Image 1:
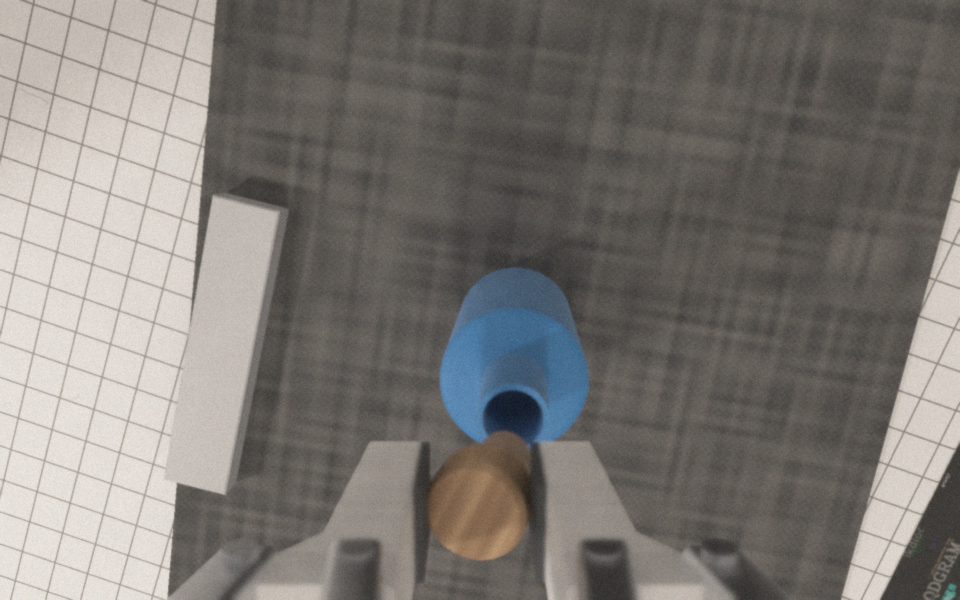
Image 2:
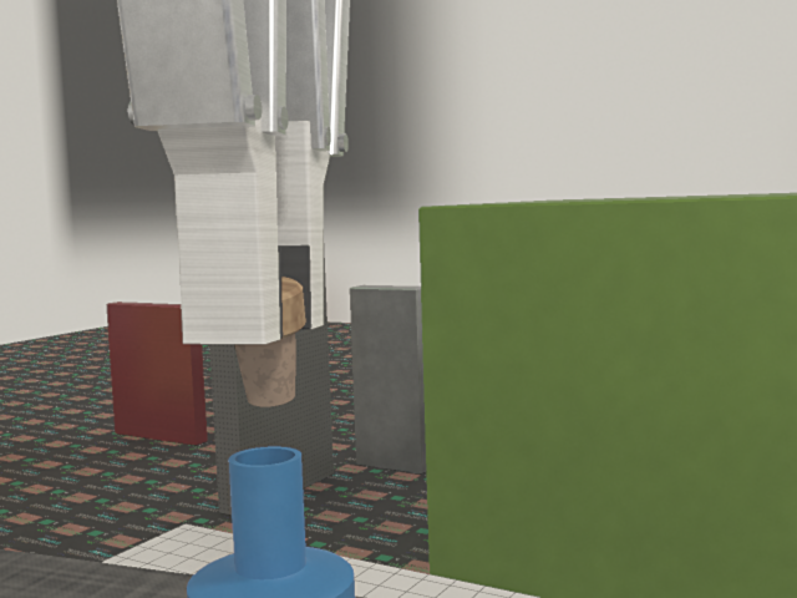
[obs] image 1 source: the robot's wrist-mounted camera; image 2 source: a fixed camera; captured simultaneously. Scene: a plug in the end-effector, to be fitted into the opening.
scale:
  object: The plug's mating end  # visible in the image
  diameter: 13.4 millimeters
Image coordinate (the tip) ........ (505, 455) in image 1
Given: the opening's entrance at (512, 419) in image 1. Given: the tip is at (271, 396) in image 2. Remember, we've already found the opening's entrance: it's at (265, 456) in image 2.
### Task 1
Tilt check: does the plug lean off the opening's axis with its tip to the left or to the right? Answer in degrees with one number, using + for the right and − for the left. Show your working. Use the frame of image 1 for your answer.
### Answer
Tip at (505, 455)
20 mm back along its center line: (481, 498)
If it were straight, that would be at (503, 498)
The difference has a component of 21.7 px to the left
At about 5.51 px/mm, that's 21.7 / 5.51 = 3.9 mm
Its tail end leans asin(3.9 / 20) = 11° that way, so its tip points to the right
Answer: +11

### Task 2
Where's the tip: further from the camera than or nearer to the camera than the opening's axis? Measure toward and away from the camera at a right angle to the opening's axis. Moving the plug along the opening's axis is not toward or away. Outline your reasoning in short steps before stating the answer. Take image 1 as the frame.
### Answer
Image 1: tip at (505, 455), opening at (512, 419)
Image 2: tip at (271, 396), opening at (265, 456)
Let g be the gap along the axis, d the offset away from image 1's camera, and s the offset to the right in image 1
s ≈ -1.4 mm
In image 1 it looks 7.5 mm out along the axis: 0.34 g + 0.94 d + 0.01 s = 7.5
In image 2 it looks 13.2 mm out along the axis: 0.96 g - 0.1 d + 0.25 s = 13.2
Solving: g = 14.4 mm, d = 2.8 mm
Answer: Further

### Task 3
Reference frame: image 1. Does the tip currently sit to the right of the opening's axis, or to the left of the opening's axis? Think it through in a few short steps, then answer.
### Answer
Tip at (505, 455), opening at (512, 419)
Gap along the axis ≈ 14.4 mm
Pushed straight in, it lands at (506, 430)
Its miss has a component of 6.2 px to the left
Scale that way ≈ 4.47 px/mm
Offset = 6.2 / 4.47 = 1.4 mm
Answer: Left
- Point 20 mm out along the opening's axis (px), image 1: (512, 453)
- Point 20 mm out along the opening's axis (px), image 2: (260, 371)
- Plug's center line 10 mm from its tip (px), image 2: (266, 355)
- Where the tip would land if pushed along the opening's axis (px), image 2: (274, 458)
